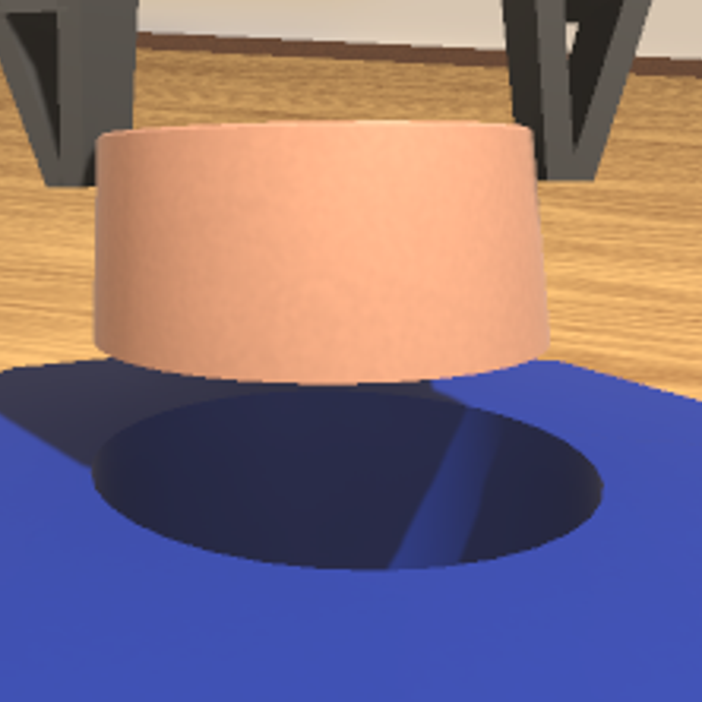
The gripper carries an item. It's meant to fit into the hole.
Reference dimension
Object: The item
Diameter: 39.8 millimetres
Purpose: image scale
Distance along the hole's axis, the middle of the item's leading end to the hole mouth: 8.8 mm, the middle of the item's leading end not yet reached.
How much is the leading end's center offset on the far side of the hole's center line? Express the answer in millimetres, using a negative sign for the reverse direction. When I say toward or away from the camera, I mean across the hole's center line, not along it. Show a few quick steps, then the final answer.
Leading end at (315, 331), hole at (337, 455)
Gap along the axis ≈ 8.8 mm
Pushed straight in, it lands at (318, 436)
Its miss has a component of 18.2 px further from the camera
Scale that way ≈ 3.83 px/mm
Offset = 18.2 / 3.83 = 4.8 mm
So: 4.8
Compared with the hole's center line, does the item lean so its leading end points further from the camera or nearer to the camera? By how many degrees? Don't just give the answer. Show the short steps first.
If it were straight, the item would be seen about 80° from end-on
It's seen about 80° from end-on
Its tail end leans 80 - 80 = 0°
So: 0 degrees
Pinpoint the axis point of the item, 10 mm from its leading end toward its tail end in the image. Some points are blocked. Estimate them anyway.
(312, 217)
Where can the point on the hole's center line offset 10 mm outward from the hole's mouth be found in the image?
(333, 327)
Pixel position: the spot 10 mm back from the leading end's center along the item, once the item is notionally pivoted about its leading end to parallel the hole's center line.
(312, 217)
